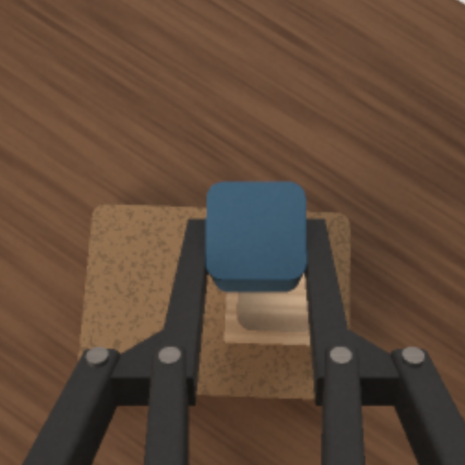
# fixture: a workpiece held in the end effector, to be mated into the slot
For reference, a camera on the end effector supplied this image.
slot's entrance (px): [277, 291]
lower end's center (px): [256, 249]
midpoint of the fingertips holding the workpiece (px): [256, 232]
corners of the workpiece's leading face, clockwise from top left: [214, 207], [299, 207], [300, 292], [213, 292]
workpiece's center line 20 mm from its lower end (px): [256, 237]
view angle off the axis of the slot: 6°
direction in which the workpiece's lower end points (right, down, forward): [0.00, 0.23, 0.97]
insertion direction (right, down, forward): [-0.01, 0.22, 0.97]
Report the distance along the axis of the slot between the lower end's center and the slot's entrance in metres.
Can't tell exactly from nearly end-on: probably 0.0200 to 0.0440 m. A side view would settle it.
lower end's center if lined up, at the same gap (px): [281, 281]
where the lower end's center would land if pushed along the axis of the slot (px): [255, 263]
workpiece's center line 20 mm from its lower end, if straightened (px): [257, 237]
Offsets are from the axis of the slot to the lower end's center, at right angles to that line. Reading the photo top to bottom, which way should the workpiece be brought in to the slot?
Toward the bottom
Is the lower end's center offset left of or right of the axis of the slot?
left
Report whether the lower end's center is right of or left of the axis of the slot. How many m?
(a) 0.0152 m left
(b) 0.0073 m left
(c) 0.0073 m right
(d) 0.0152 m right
b
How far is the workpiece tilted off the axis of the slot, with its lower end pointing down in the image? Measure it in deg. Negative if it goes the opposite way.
0
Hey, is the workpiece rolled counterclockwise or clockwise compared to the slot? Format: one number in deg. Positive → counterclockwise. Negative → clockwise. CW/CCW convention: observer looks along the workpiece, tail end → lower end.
2
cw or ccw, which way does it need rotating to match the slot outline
cw
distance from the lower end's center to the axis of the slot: 0.0121 m
